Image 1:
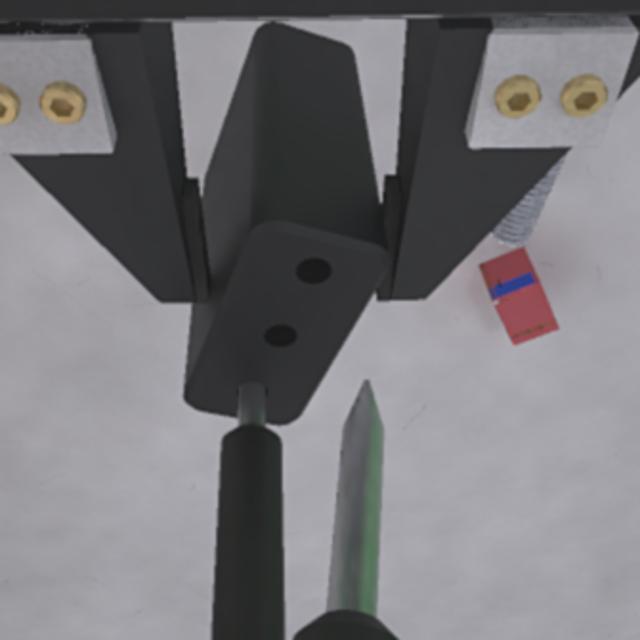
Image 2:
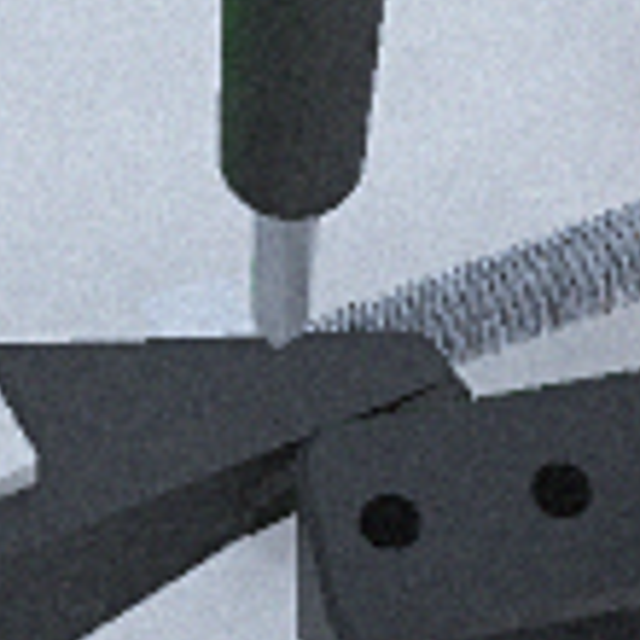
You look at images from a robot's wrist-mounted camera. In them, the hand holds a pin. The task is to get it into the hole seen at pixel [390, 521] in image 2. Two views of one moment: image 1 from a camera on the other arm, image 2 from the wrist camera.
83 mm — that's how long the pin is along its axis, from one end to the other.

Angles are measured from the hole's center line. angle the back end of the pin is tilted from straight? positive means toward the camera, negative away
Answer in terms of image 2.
+8°
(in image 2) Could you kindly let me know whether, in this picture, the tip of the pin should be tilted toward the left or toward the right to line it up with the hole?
The tip should be tilted toward the right.
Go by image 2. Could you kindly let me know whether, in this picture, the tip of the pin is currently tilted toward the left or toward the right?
The tip is tilted toward the left.
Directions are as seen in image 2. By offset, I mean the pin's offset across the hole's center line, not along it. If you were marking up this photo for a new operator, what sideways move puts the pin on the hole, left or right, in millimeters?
Right, 9.6 mm
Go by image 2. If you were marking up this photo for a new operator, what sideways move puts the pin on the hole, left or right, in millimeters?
Right, 9.6 mm
